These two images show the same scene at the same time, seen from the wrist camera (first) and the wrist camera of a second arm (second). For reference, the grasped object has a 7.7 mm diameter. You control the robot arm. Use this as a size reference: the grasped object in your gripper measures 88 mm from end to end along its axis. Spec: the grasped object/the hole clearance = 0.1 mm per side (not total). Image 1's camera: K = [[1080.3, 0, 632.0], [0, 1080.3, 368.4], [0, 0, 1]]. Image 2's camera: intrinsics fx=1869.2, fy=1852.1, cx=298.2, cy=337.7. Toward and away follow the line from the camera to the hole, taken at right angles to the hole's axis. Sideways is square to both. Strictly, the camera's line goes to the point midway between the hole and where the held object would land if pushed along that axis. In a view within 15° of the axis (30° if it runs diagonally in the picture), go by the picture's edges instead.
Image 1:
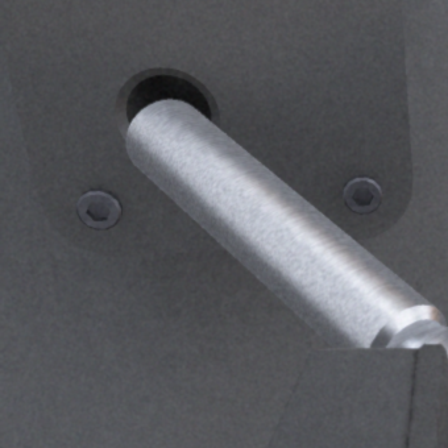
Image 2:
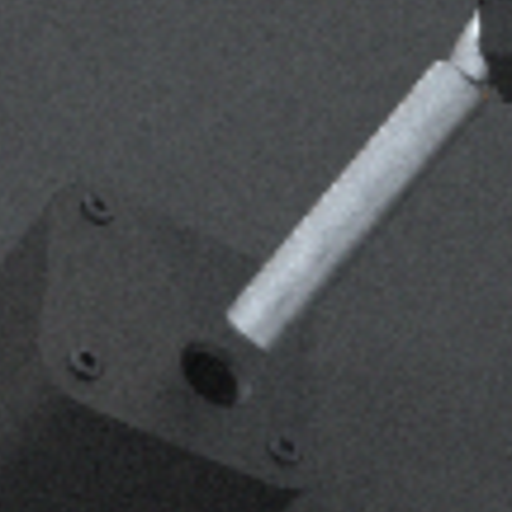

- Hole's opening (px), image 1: (168, 116)
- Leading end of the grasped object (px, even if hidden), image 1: (162, 134)
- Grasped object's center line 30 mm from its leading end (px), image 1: (343, 292)
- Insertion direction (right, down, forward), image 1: [-0.26, -0.47, 0.85]
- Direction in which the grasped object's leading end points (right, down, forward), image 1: [-0.70, -0.53, 0.47]
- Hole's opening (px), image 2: (215, 374)
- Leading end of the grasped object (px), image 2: (245, 341)
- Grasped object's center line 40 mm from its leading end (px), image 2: (469, 74)
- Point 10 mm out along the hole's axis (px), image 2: (262, 323)
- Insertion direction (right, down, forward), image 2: [-0.56, 0.60, 0.57]
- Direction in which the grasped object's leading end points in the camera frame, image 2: [-0.64, 0.77, 0.02]
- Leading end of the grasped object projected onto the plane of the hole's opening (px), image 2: (215, 373)
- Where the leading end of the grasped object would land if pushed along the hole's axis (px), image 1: (169, 116)

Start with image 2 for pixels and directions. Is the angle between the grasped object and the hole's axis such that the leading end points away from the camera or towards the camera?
Towards

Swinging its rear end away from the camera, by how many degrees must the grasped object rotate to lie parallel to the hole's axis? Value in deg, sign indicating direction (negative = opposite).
-34
